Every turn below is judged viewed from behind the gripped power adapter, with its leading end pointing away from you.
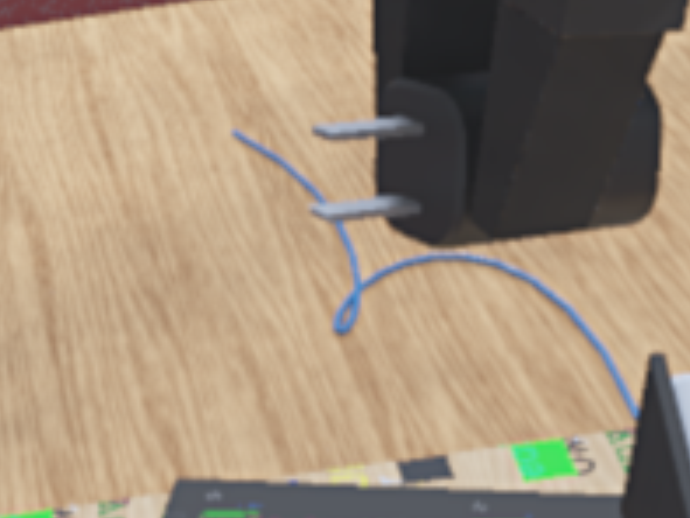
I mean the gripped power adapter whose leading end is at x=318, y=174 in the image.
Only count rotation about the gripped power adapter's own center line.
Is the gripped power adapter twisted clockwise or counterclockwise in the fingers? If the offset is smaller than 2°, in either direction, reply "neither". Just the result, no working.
clockwise
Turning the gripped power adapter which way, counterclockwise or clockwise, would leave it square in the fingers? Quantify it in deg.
counterclockwise, 10°
